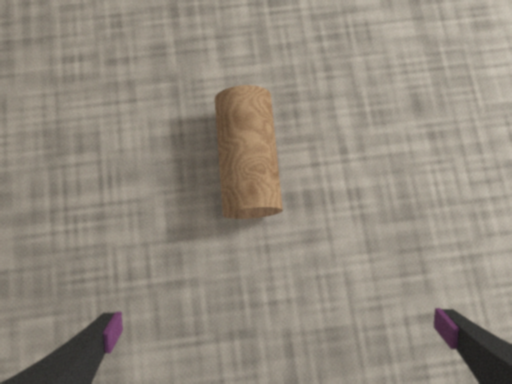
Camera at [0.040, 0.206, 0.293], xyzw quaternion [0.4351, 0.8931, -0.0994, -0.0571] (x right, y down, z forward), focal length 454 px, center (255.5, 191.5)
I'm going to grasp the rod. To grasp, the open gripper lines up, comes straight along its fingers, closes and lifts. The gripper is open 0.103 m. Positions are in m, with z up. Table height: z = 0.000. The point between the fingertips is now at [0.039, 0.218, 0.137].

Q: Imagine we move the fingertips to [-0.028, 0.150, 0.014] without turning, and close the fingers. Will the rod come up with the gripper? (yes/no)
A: yes

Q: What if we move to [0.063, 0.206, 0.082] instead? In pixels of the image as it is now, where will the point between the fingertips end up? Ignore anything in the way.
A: [215, 341]

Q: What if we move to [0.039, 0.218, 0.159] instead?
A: [284, 322]

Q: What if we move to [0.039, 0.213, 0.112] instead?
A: [263, 307]

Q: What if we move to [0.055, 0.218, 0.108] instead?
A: [248, 349]

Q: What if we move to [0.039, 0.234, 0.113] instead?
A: [307, 342]

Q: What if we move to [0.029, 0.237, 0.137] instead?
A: [342, 328]

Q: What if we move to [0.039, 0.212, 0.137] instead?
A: [264, 307]
